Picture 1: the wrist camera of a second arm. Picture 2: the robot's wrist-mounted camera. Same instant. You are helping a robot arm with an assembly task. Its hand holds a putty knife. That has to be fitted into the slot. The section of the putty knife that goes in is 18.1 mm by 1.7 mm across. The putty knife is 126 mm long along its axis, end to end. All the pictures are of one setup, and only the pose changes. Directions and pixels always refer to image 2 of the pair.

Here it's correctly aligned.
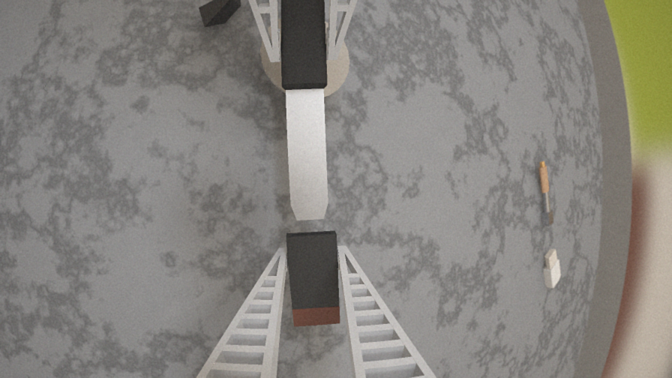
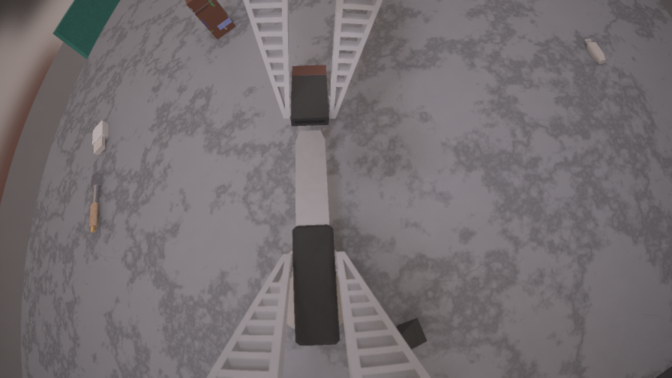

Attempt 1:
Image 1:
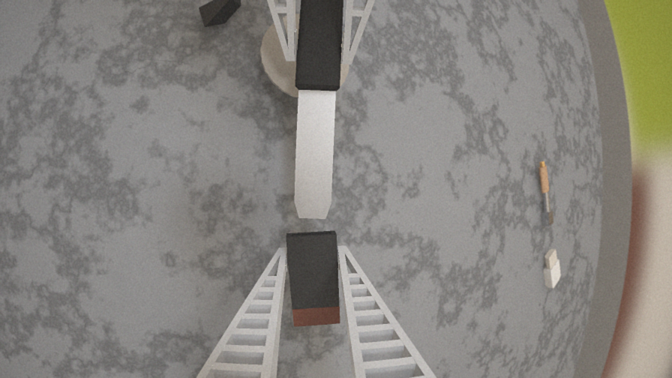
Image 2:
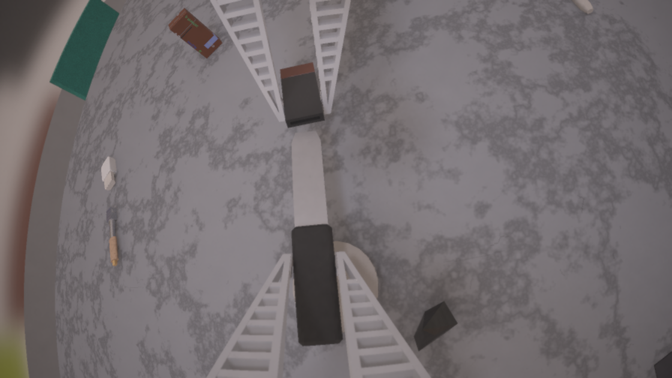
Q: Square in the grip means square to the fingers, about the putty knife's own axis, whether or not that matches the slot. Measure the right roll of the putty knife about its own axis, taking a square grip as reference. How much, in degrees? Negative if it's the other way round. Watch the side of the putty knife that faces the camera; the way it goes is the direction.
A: -4
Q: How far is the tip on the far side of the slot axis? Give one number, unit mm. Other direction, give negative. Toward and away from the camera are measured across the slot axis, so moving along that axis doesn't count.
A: 2.7
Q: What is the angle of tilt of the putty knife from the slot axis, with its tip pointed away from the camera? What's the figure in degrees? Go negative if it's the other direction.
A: 0
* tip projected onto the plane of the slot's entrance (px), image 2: (304, 123)

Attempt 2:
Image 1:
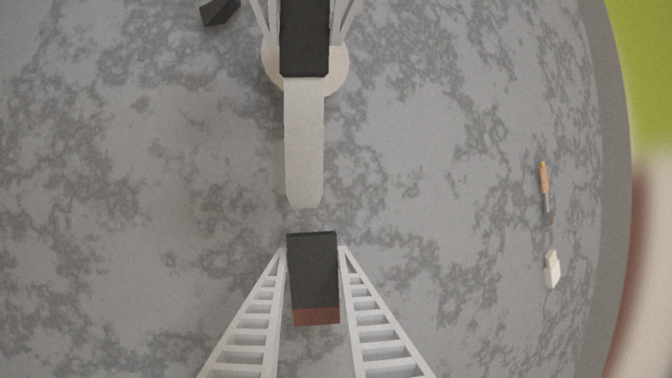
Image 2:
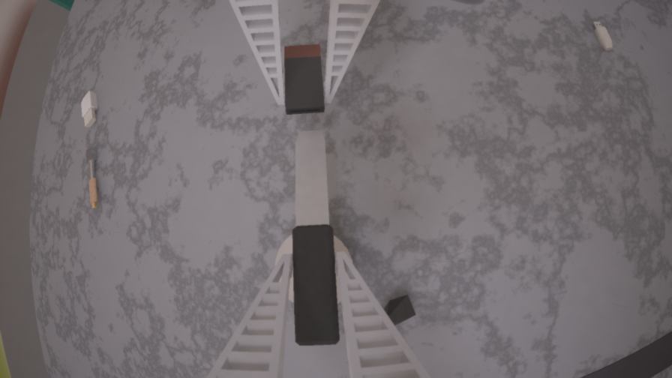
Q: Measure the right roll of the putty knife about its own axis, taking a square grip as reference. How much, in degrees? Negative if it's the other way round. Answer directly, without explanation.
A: -2
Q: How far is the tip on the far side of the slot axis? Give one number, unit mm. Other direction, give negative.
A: 3.7
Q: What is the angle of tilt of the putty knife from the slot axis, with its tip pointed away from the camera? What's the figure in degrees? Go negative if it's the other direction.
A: 14
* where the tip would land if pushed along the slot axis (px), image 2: (309, 113)

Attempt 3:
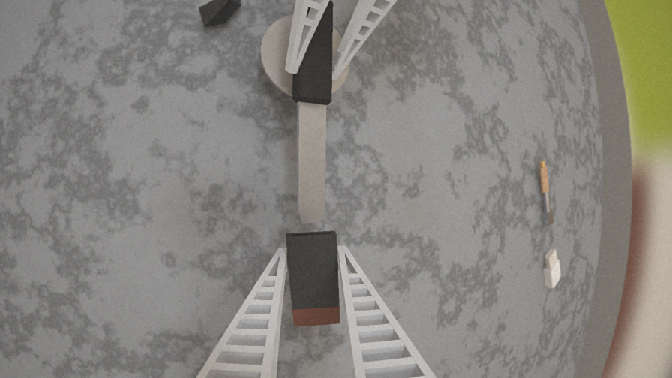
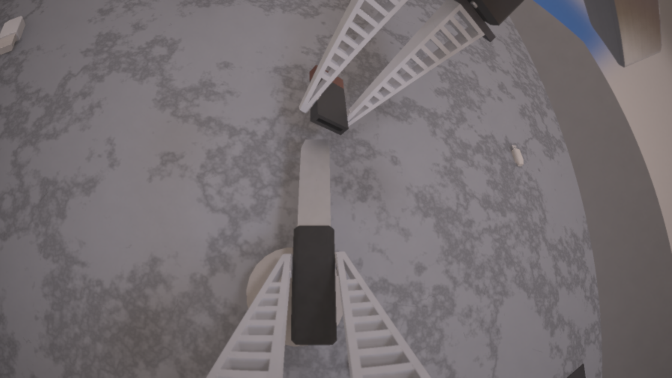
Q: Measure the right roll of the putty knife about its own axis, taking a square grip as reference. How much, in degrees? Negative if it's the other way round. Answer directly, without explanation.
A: 0
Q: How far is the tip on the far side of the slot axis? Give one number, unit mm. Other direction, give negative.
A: 10.8
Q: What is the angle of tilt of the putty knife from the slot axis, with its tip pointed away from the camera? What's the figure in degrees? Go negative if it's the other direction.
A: 2
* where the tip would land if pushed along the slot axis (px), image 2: (315, 136)

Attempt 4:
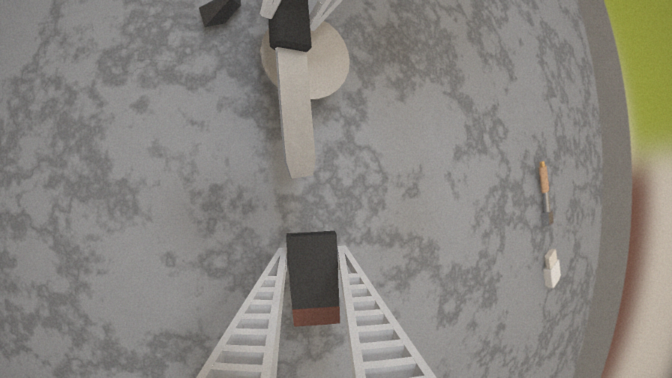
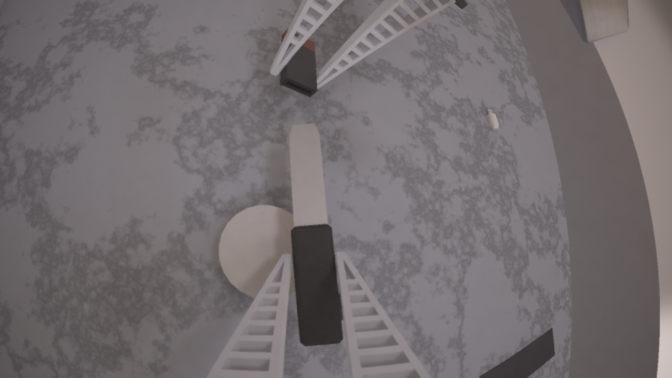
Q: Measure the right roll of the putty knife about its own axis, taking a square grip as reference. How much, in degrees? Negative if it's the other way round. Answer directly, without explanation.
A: 0
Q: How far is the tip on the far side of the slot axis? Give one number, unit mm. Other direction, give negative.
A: 1.7
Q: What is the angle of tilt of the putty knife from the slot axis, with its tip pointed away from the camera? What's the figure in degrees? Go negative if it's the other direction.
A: -3
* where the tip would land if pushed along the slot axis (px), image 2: (302, 89)
